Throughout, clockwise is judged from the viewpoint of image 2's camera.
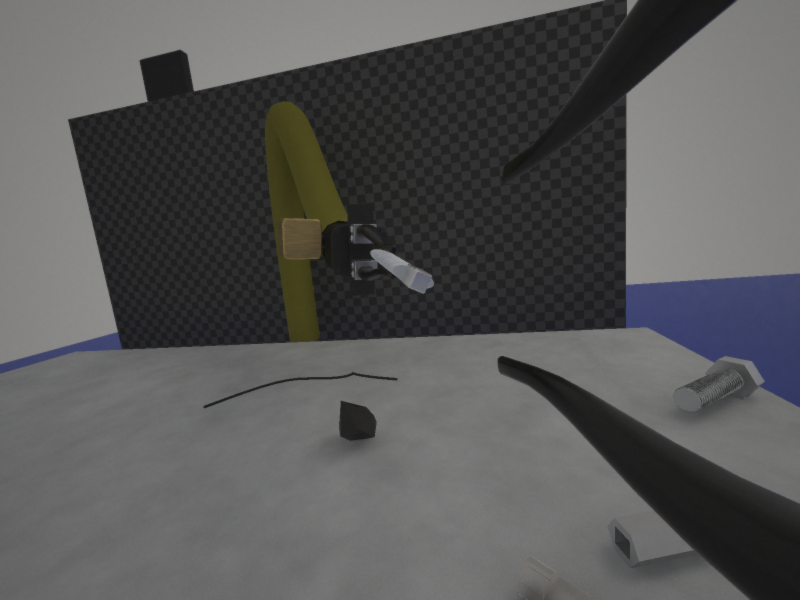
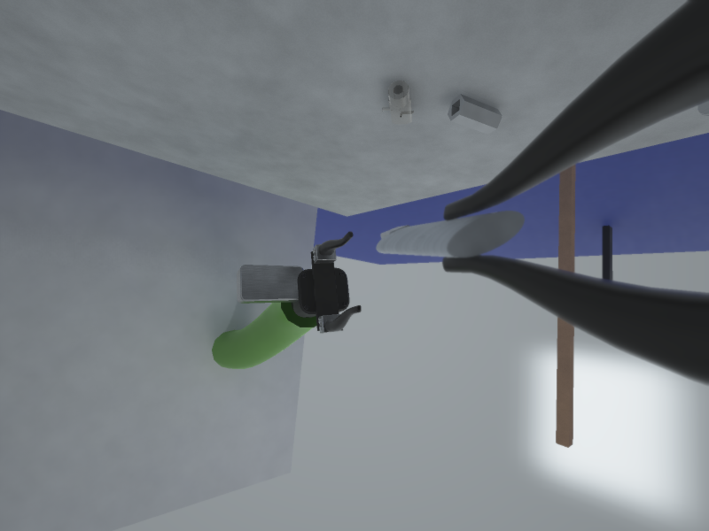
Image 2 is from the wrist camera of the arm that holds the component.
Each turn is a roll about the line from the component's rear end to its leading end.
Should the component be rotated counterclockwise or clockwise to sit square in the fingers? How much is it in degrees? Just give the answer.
Clockwise, 23.9 degrees

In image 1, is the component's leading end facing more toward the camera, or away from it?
Toward

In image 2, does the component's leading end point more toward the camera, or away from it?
Away
